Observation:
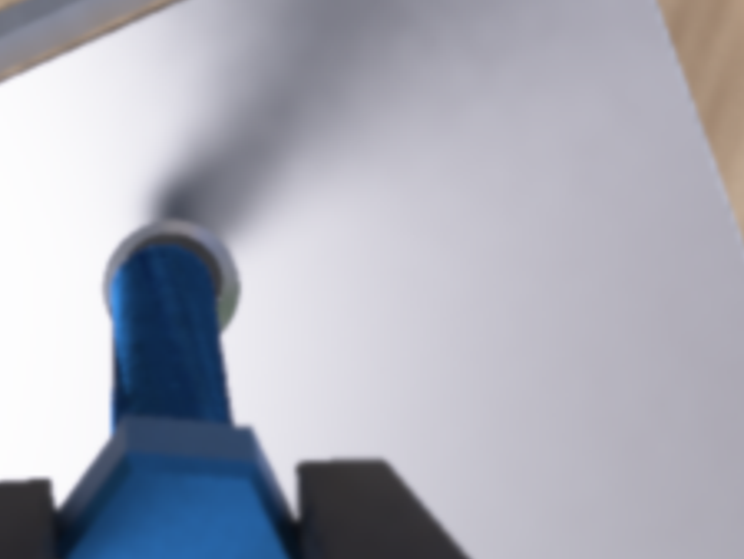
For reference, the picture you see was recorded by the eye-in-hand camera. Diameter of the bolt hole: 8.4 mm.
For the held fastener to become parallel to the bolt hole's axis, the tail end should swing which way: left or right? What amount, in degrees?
0°
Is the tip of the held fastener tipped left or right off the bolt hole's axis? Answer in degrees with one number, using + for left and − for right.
0
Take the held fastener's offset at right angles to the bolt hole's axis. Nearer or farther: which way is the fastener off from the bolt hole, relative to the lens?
Nearer
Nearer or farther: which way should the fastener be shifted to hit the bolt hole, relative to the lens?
Farther
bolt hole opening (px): (171, 288)
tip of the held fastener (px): (162, 293)
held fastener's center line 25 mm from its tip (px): (170, 400)
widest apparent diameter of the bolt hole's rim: 106 px
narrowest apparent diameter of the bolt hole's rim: 102 px
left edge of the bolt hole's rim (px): (118, 292)
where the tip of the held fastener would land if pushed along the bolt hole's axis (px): (160, 257)
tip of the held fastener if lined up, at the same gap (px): (174, 326)
